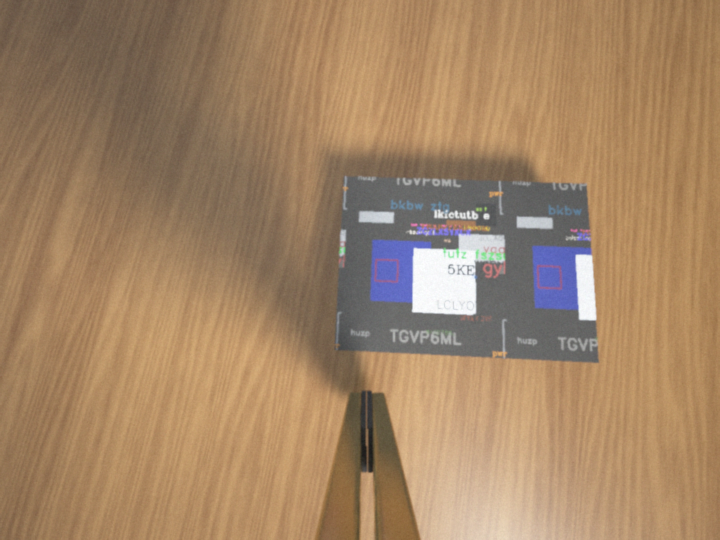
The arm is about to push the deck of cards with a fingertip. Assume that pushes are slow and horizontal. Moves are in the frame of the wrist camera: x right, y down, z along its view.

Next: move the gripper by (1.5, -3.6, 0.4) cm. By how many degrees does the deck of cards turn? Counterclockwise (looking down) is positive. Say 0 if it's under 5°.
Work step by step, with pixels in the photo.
The push goes from (366, 411) to (407, 303).
In the photo, it goes mostly up.
The center of mass is at (456, 267).
The push's line passes left of the center of mass.
Pushing up, left of the center of mass, turns it clockwise.
Answer: -12
